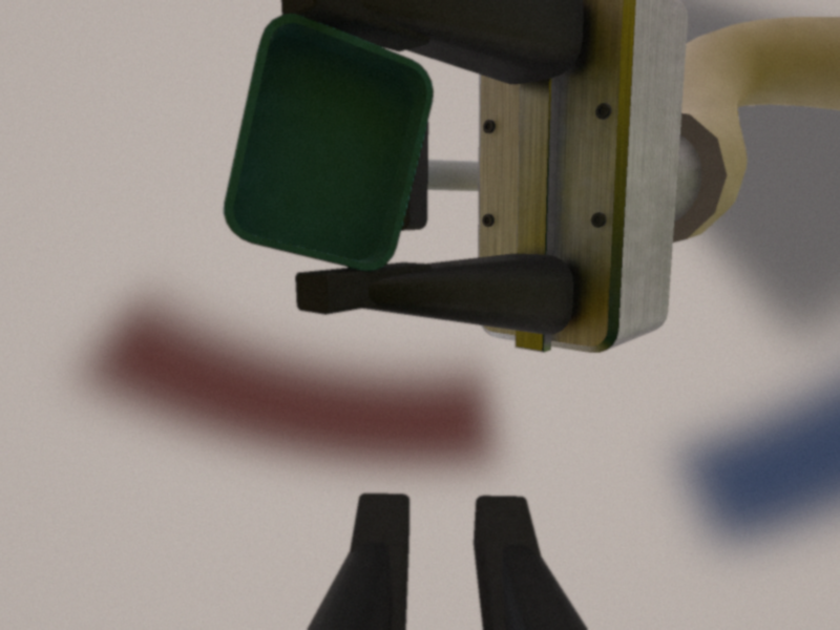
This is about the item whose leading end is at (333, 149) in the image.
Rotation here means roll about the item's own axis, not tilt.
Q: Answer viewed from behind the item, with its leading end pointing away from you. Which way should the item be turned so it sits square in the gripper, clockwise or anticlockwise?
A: Clockwise

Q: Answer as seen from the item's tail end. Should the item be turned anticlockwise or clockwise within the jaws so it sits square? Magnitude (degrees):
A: Clockwise, 16 degrees
